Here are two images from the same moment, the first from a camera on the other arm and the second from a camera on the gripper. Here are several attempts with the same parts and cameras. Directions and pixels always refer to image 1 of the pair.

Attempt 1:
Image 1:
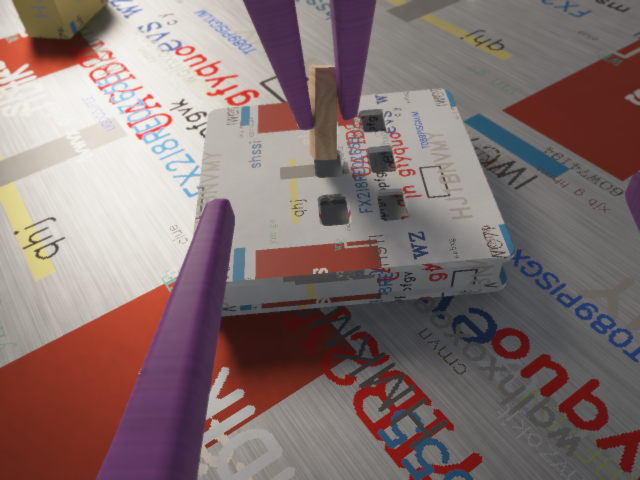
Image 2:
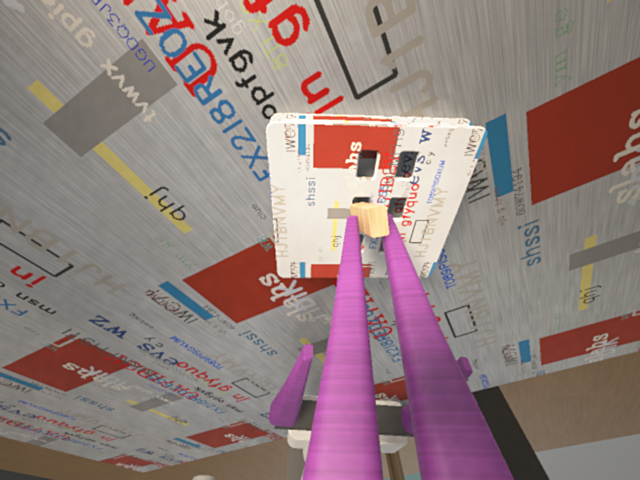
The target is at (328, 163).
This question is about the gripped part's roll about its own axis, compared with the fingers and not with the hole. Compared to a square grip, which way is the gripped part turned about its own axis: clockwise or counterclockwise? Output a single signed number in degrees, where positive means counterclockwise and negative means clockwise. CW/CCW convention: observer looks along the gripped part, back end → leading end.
4.6
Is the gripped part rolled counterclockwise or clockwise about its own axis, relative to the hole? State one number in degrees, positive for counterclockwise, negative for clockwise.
8.5
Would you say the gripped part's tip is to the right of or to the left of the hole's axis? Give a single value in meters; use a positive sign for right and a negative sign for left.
-0.002
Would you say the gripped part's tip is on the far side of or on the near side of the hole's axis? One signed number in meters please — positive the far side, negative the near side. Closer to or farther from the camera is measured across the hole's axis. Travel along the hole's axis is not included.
-0.001
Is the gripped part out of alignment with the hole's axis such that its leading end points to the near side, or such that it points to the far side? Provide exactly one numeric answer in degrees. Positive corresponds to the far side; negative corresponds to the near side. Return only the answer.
-26.9
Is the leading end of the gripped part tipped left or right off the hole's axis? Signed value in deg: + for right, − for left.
-4.1

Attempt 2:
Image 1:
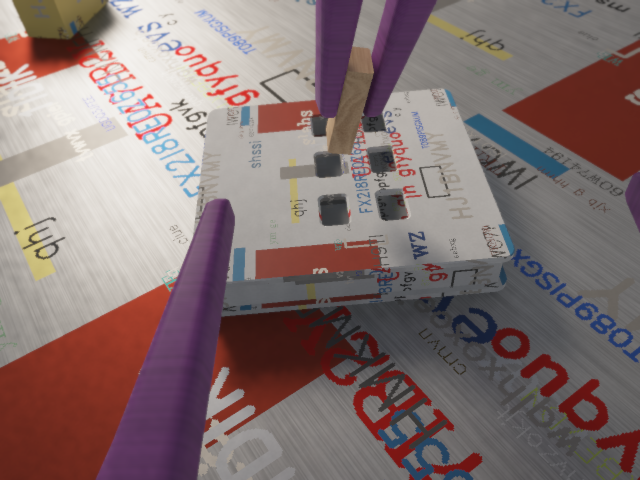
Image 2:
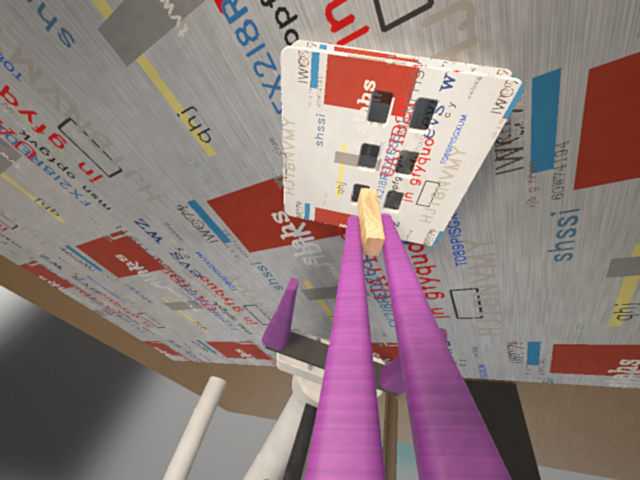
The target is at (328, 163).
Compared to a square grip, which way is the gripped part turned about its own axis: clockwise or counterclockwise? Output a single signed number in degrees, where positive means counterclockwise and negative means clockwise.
-11.3
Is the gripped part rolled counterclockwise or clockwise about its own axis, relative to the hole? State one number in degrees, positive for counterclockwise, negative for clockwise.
-1.2
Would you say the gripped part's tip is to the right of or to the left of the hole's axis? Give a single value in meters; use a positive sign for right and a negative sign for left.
0.004
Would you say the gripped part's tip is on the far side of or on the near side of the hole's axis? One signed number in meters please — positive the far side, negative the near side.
-0.012
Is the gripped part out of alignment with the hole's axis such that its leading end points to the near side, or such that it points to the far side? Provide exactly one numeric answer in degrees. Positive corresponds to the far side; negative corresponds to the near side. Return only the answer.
4.9
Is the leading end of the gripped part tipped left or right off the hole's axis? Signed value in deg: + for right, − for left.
-12.8
